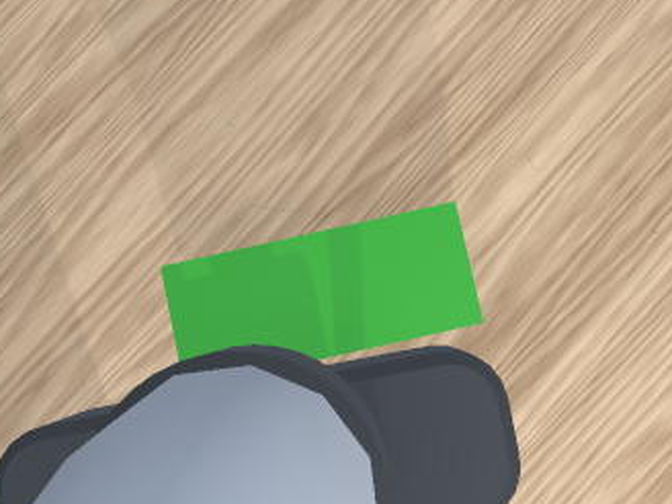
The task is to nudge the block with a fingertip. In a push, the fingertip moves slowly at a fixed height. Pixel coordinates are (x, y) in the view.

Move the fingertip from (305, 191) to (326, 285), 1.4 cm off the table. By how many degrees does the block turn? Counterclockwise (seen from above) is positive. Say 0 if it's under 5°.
0
